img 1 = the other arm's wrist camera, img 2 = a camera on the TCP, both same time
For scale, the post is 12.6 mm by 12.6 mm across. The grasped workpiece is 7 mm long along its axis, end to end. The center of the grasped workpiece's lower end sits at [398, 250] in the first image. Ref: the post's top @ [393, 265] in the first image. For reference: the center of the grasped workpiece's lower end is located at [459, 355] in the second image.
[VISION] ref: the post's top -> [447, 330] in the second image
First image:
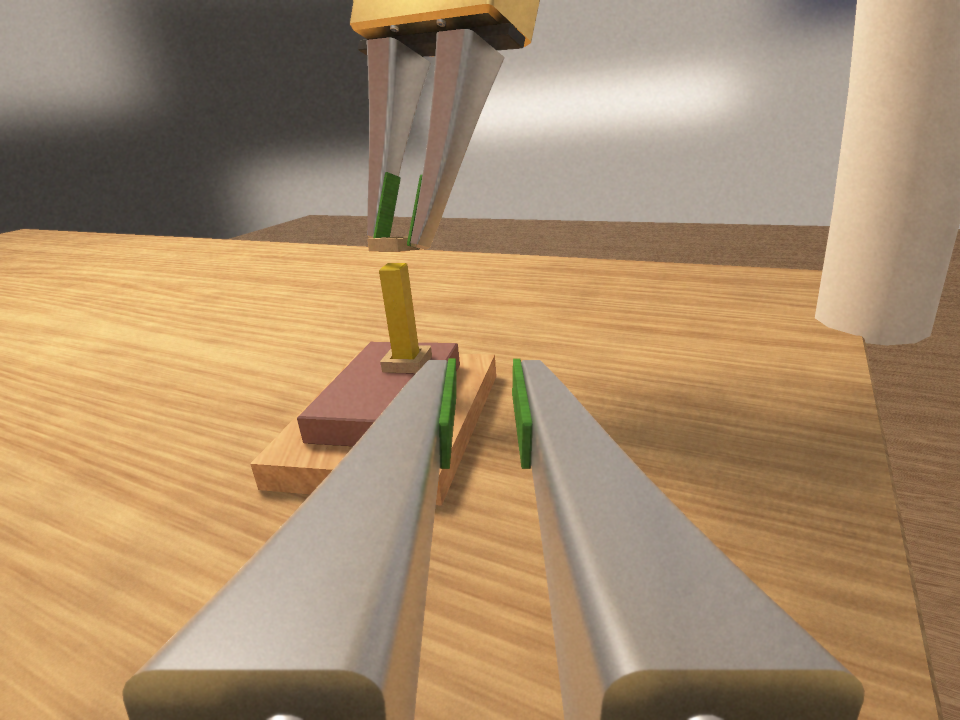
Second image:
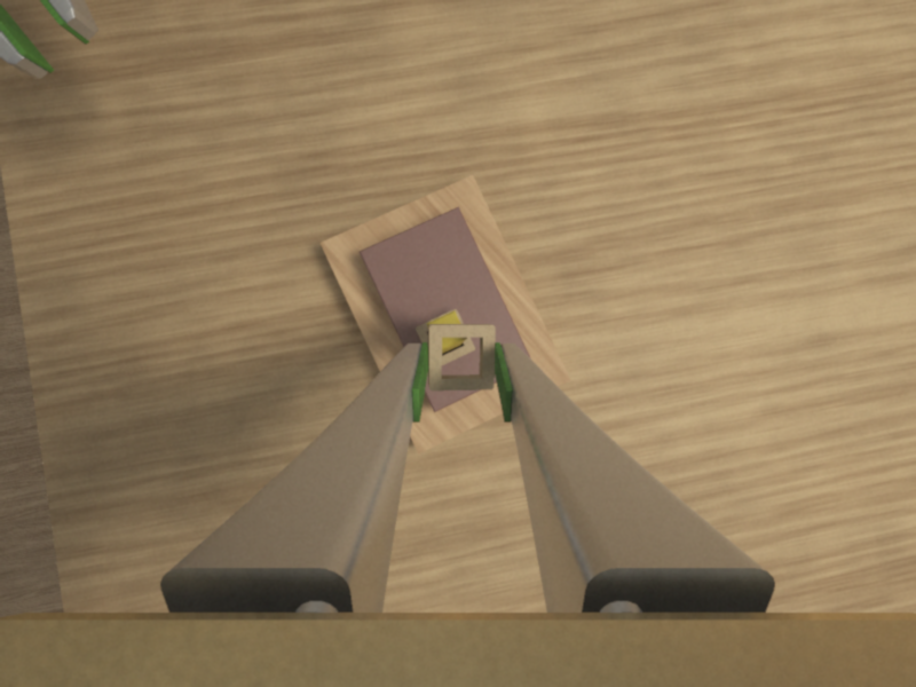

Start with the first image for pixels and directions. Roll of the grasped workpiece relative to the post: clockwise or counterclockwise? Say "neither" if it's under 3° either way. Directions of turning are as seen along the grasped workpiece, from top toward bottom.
Clockwise
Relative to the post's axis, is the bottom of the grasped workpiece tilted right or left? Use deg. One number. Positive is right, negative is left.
-4
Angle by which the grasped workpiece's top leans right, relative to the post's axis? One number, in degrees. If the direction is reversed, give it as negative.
+4
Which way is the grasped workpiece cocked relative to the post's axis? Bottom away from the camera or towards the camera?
Towards
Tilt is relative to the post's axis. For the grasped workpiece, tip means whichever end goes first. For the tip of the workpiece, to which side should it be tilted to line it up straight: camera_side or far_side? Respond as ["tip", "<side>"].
["tip", "far_side"]
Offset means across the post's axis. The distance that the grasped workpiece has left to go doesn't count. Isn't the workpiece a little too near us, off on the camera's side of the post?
No
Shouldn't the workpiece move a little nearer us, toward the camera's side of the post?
Yes
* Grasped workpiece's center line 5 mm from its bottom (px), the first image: [397, 241]
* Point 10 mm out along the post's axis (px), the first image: [390, 248]
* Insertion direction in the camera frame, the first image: [0.08, 0.90, 0.42]
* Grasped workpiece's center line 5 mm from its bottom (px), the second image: [461, 357]
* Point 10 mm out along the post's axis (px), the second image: [447, 328]
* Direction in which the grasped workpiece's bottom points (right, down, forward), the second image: [-0.12, -0.12, 0.99]
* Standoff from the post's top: 6.0 mm
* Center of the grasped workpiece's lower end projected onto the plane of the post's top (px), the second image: [459, 355]
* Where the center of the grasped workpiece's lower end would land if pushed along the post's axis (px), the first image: [399, 260]
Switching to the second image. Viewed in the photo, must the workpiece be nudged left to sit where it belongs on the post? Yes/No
Yes
